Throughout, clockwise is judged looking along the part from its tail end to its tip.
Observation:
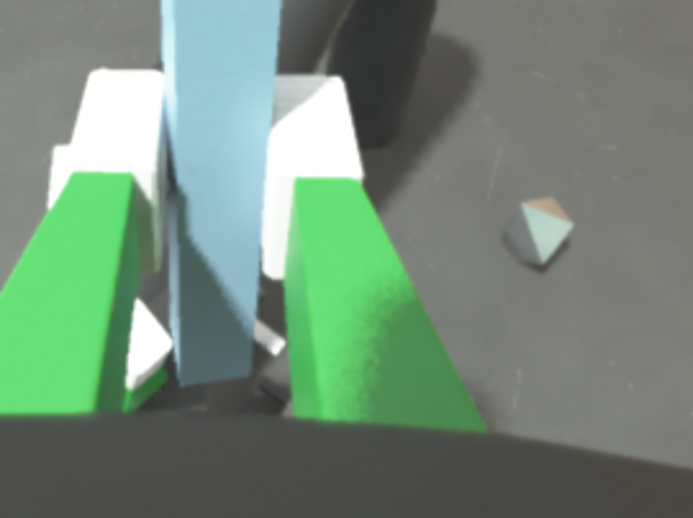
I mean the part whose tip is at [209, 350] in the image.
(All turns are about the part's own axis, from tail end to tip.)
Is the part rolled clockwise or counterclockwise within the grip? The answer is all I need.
Counterclockwise
